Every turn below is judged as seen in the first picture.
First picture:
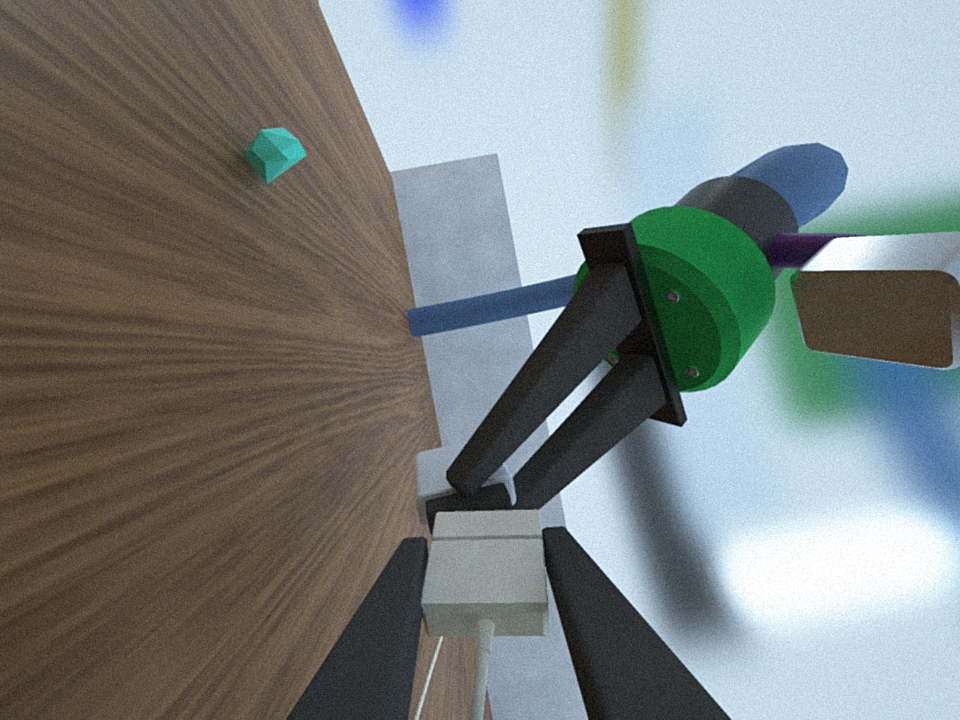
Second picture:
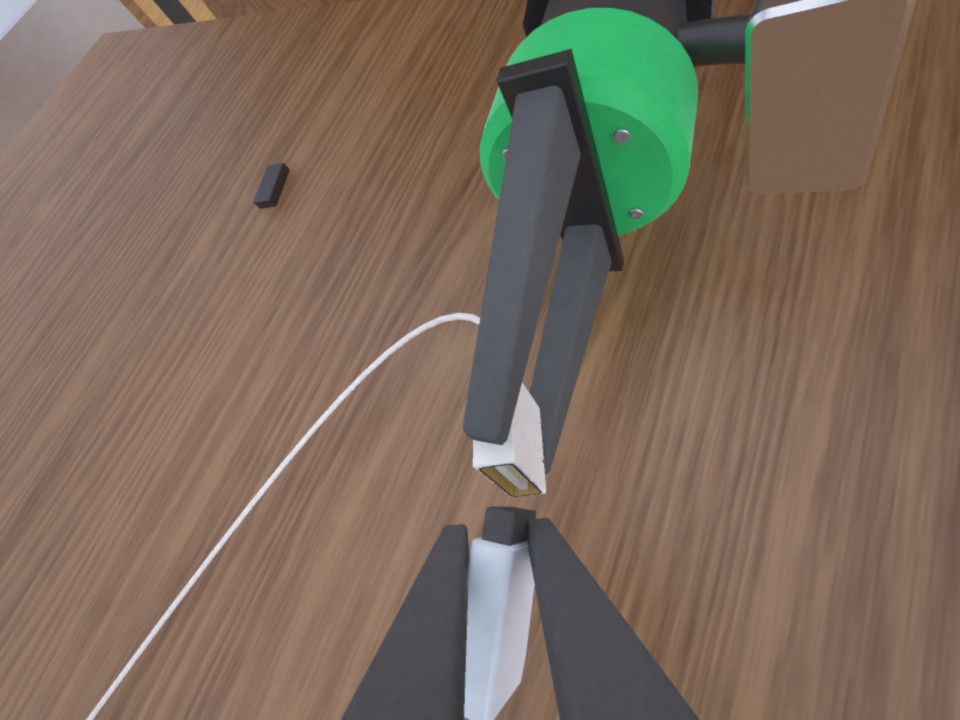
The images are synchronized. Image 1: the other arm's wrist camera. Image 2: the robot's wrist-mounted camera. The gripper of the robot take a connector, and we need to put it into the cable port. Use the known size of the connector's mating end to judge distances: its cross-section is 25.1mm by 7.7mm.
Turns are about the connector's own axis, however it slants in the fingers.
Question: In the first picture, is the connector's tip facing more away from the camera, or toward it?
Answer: toward

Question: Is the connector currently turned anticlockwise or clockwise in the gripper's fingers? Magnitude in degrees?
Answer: 18 deg clockwise
